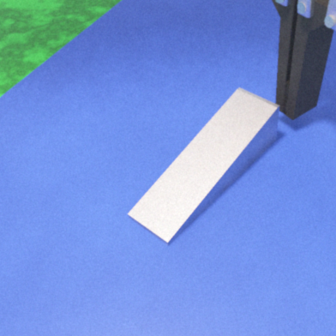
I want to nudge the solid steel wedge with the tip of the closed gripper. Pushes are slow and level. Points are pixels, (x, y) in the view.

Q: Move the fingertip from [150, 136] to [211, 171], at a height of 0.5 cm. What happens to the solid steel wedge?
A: It slides, and turns counterclockwise by about 30° (seen from above).
